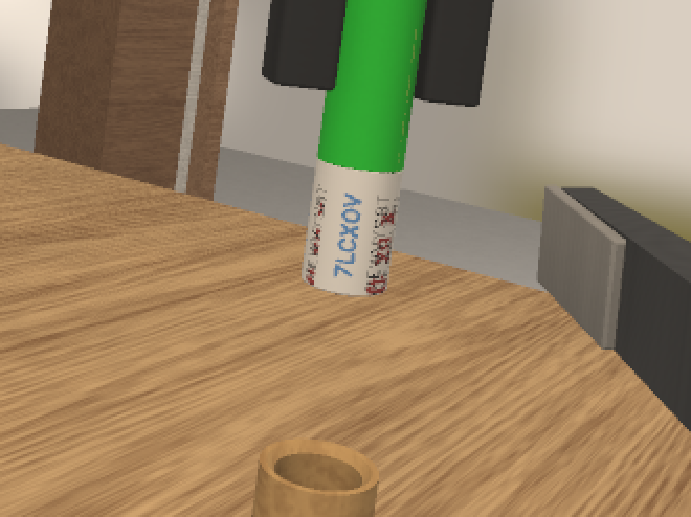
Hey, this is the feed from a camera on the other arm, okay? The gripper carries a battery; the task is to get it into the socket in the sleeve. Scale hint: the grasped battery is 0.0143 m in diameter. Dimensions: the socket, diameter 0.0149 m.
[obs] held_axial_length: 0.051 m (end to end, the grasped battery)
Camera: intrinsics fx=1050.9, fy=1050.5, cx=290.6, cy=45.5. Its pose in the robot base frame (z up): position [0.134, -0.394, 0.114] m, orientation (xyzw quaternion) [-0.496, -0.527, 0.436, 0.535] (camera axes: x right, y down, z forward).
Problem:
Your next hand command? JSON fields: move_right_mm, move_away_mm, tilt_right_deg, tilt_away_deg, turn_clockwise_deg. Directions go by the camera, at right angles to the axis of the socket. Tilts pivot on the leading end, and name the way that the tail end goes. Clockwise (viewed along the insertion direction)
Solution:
{"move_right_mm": 0.1, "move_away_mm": 0.0, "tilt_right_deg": 0, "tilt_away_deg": 0, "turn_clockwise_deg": 0}
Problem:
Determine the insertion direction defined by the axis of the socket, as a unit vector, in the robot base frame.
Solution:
[0.00, 0.00, -1.00]
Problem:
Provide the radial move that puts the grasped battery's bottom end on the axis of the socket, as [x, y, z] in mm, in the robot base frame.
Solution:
[0.0, 0.1, 0.0]
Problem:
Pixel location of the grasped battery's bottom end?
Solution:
(343, 284)
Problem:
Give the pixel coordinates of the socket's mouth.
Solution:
(319, 465)
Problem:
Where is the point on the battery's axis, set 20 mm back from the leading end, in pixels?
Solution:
(359, 165)
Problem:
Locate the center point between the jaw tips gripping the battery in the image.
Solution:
(368, 91)
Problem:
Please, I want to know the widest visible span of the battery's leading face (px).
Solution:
86 px
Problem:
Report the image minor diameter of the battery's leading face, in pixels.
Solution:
23 px
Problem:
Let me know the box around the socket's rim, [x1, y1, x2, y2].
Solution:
[275, 445, 363, 486]
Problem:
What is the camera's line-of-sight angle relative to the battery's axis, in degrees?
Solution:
75°
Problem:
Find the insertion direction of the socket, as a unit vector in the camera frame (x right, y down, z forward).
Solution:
[-0.13, 0.99, 0.05]
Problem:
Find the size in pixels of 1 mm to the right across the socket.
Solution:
6.0
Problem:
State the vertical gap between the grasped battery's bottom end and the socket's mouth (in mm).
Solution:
30.9 mm
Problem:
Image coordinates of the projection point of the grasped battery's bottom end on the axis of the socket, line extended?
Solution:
(344, 284)
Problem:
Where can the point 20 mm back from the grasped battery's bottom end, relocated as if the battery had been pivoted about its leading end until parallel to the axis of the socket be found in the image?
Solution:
(359, 165)
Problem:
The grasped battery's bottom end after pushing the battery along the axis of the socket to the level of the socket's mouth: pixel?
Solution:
(318, 465)
